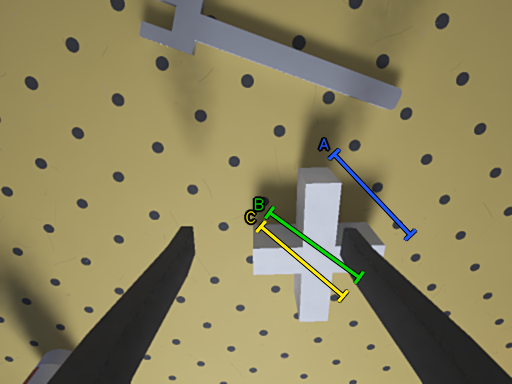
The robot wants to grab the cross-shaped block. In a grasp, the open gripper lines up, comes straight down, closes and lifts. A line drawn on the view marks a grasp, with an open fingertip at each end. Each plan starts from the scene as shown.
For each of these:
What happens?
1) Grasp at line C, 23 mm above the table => It's held firmly, and lifts cleanly.
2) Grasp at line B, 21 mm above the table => It's held firmly, and lifts cleanly.
